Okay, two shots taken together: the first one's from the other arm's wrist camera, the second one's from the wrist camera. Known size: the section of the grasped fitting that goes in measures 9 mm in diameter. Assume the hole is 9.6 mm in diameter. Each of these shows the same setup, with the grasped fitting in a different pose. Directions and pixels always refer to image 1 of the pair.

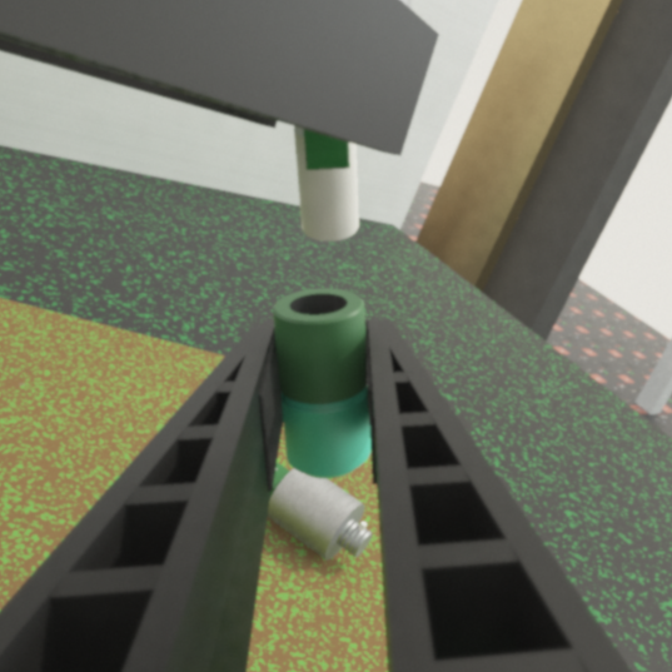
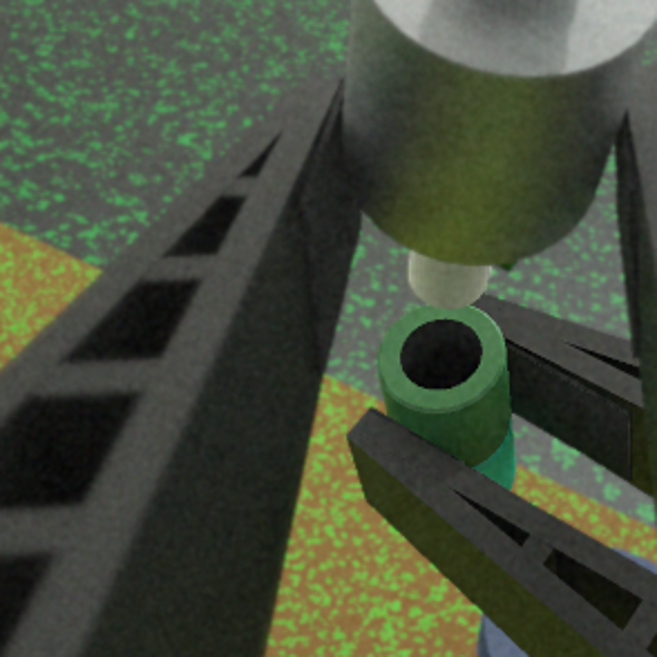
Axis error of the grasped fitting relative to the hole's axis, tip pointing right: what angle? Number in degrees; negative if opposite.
0.0

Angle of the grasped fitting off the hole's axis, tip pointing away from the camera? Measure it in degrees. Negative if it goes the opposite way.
12.3

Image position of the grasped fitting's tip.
[330, 227]

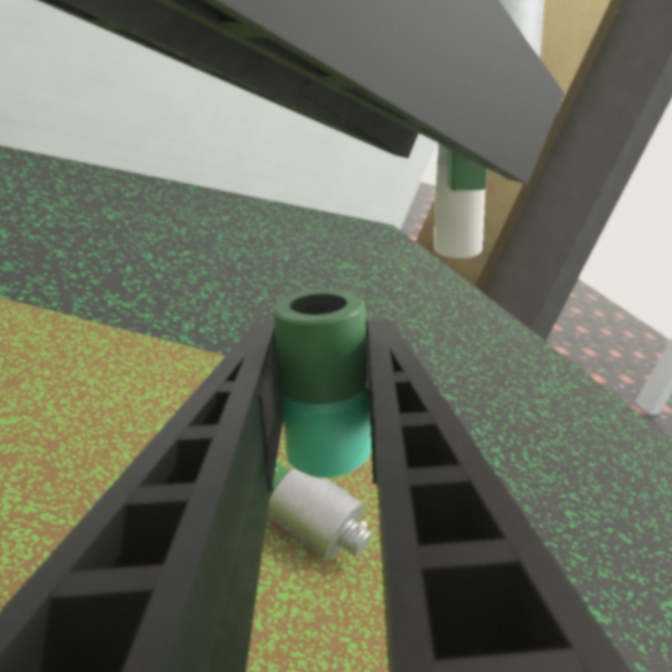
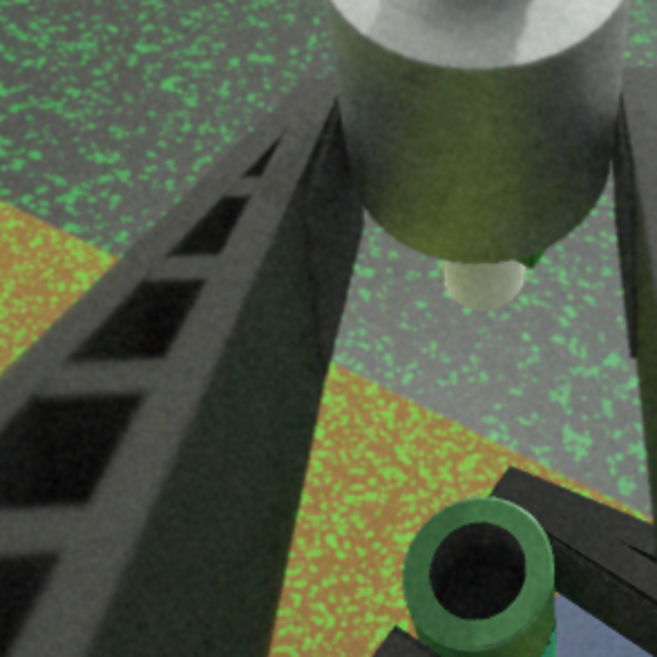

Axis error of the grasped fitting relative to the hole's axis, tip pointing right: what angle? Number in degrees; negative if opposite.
-1.6

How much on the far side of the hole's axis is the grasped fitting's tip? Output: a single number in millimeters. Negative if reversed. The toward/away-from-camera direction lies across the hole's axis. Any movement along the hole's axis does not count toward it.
19

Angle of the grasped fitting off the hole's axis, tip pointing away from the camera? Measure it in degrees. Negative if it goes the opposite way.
1.9

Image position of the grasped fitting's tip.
[457, 249]

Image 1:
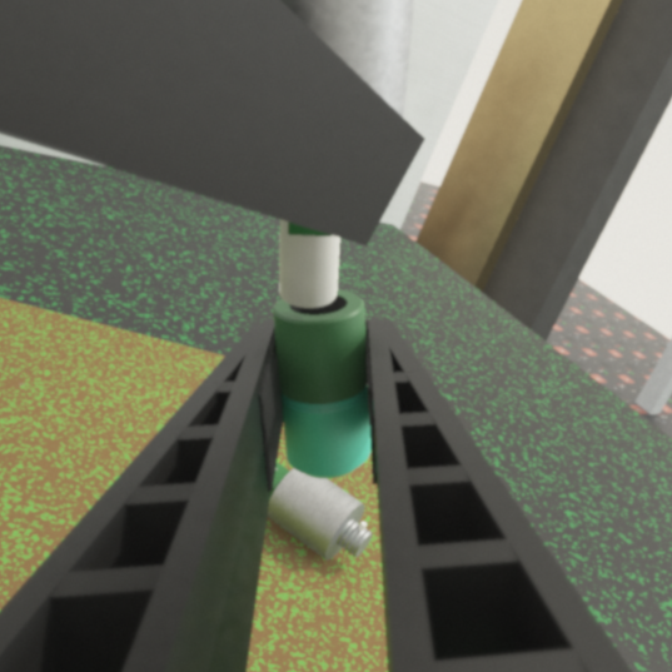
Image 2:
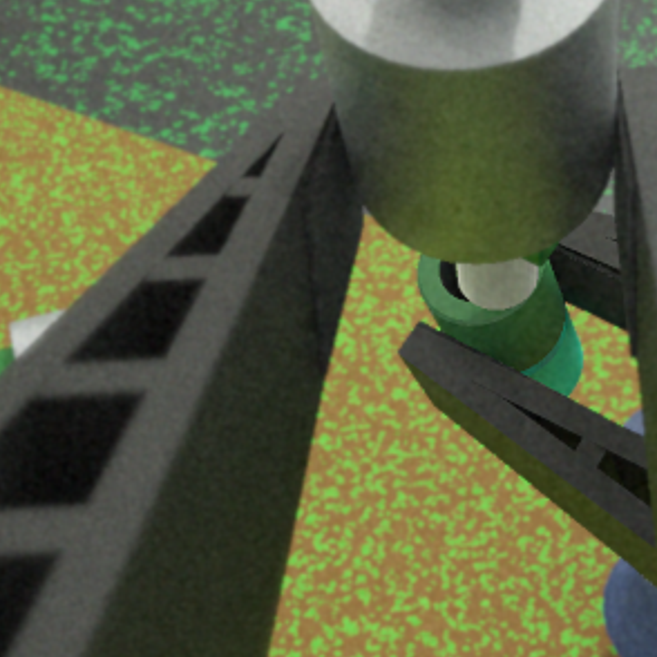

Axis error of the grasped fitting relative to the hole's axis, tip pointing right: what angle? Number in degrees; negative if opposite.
-5.3

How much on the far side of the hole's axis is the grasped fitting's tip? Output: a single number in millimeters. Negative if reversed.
-4

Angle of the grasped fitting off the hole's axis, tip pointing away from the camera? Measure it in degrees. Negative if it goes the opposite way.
7.3

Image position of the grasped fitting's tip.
[308, 294]

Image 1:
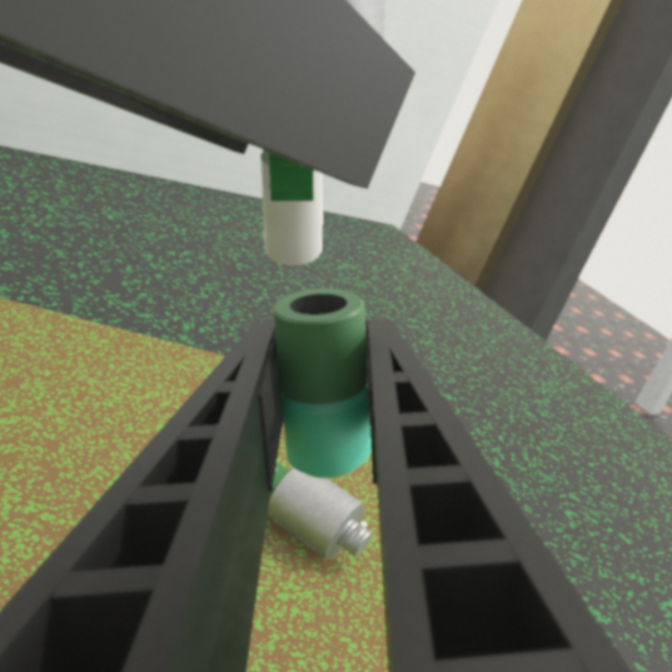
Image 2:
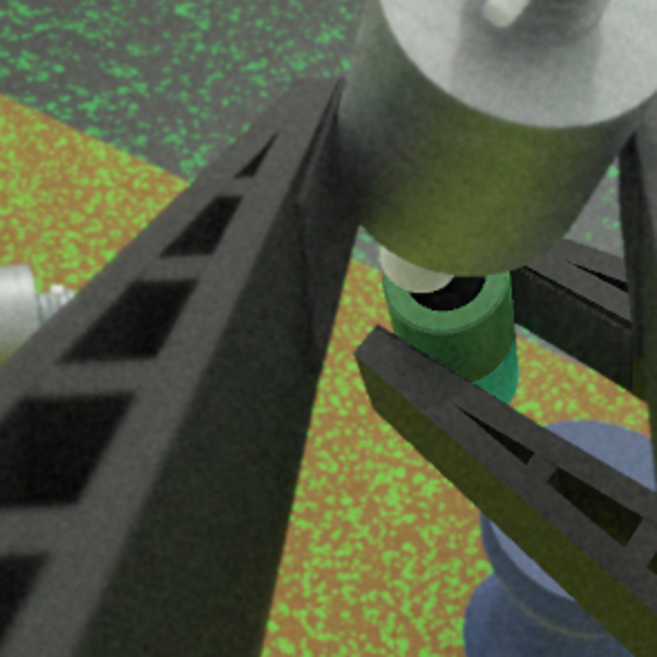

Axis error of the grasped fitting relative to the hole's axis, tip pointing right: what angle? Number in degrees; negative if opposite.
-2.9

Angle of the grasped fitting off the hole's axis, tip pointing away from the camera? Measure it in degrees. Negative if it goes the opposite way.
16.3

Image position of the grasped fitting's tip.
[293, 249]
